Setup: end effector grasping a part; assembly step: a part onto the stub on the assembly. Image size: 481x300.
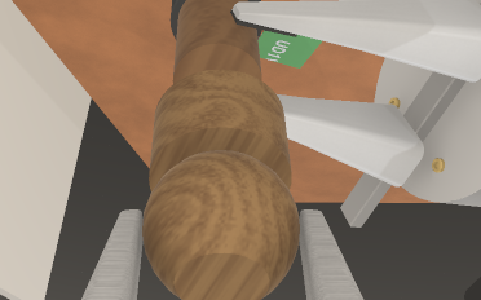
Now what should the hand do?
Tilt the part's rear end 5° towards the camera, pivoting on its leading end. Move the part 2.7 mm away from the camera. Then push it straight on.

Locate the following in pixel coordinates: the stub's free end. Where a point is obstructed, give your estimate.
(217, 82)

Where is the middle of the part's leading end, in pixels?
(219, 121)

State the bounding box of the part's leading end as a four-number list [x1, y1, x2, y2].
[154, 68, 284, 167]

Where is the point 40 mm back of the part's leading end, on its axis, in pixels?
(221, 249)

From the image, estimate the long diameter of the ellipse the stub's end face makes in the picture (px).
89 px

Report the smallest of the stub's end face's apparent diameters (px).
75 px

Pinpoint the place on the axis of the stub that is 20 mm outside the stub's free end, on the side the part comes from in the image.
(217, 125)

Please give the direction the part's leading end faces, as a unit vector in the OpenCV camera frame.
[0.00, -0.65, 0.76]

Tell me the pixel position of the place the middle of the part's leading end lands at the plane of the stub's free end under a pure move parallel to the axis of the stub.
(218, 74)

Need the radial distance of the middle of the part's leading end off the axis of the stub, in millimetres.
2.8 mm
